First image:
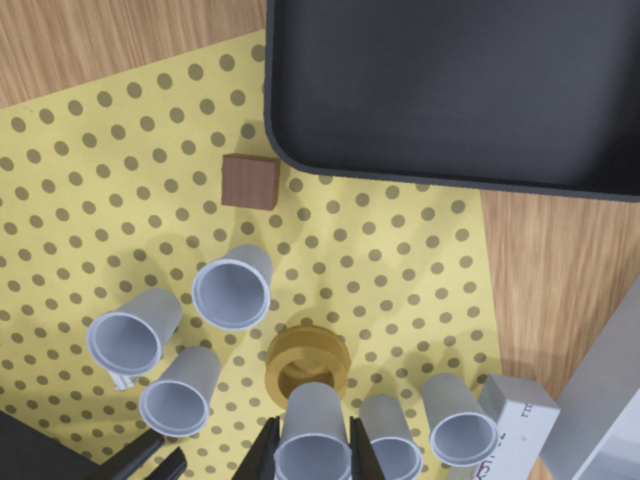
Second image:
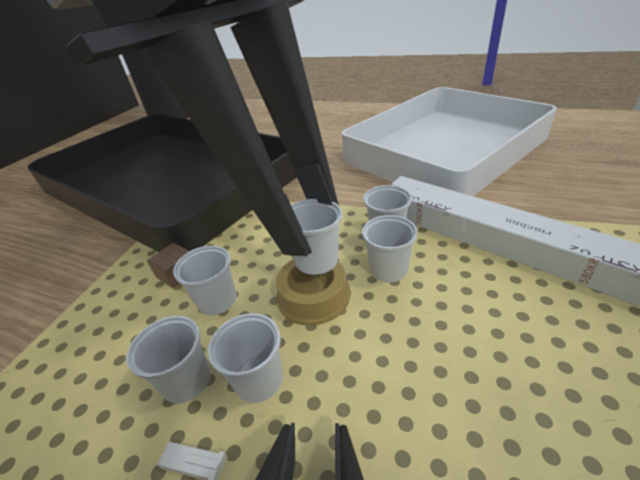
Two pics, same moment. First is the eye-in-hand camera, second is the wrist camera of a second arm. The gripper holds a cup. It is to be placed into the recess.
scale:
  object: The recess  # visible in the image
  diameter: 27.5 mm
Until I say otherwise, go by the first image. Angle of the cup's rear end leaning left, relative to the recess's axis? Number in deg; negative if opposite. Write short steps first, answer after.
Leading end at (314, 404)
30 mm back along its center line: (313, 465)
If it were straight, that would be at (310, 465)
The difference has a component of 3.4 px right
At about 2.7 px/mm, that's 3.4 / 2.7 = 1.3 mm
Its rear end leans asin(1.3 / 30) = 2° that way, so its leading end points left
Answer: -2
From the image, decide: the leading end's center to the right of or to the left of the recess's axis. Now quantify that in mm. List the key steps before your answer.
Leading end at (314, 404), recess at (305, 382)
Gap along the axis ≈ 10.3 mm
Pushed straight in, it lands at (315, 387)
Its miss has a component of 9.6 px right
Scale that way ≈ 2.07 px/mm
Offset = 9.6 / 2.07 = 4.6 mm
Answer: right, 4.6 mm
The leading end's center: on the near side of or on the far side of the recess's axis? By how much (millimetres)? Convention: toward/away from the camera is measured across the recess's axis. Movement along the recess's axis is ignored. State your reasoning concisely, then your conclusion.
The first image: leading end at (314, 404), recess at (305, 382)
The second image: leading end at (316, 259), recess at (310, 276)
Let g be the gap along the axis, d the offset away from the first image's camera, and s the offset to the right in the first image
s ≈ 4.6 mm
In the first image it looks 8.5 mm out along the axis: 0.65 g + 0.76 d - 0.02 s = 8.5
In the second image it looks 8.6 mm out along the axis: 0.72 g - 0.47 d + 0.51 s = 8.6
Solving: g = 10.3 mm, d = 2.5 mm
Answer: far side, 2.5 mm
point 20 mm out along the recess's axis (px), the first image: (302, 415)
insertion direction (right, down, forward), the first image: [0.02, -0.29, 0.96]
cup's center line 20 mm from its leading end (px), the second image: (313, 230)
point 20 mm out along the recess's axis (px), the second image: (305, 250)
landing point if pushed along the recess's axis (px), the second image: (318, 273)
